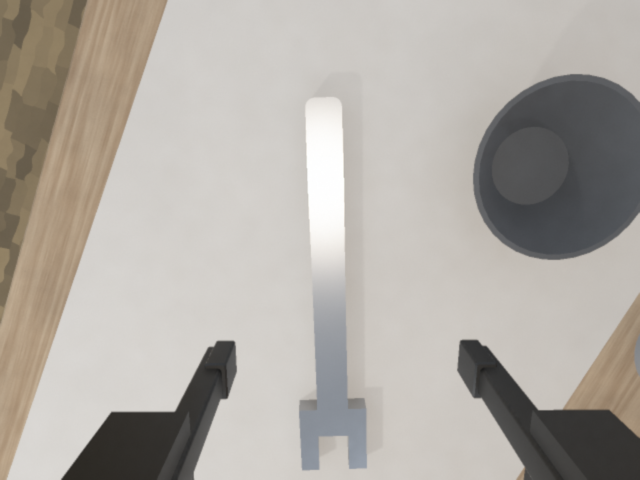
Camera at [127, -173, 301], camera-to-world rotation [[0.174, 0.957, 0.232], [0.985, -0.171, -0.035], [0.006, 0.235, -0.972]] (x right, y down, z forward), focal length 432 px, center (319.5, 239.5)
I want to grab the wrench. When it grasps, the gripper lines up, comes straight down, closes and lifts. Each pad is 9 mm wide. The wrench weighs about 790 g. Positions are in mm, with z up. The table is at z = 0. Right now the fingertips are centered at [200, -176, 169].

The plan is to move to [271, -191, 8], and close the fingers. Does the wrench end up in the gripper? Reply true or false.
true

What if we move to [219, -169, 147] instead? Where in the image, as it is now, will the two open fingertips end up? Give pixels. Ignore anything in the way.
[273, 368] and [461, 367]

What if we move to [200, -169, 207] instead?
[235, 428] and [534, 427]

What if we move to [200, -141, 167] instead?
[338, 337] and [559, 336]

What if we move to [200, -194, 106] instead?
[222, 298] and [378, 297]

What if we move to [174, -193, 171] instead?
[164, 298] and [398, 297]

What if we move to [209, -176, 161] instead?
[245, 367] and [453, 366]

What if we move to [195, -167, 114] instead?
[273, 284] and [437, 283]
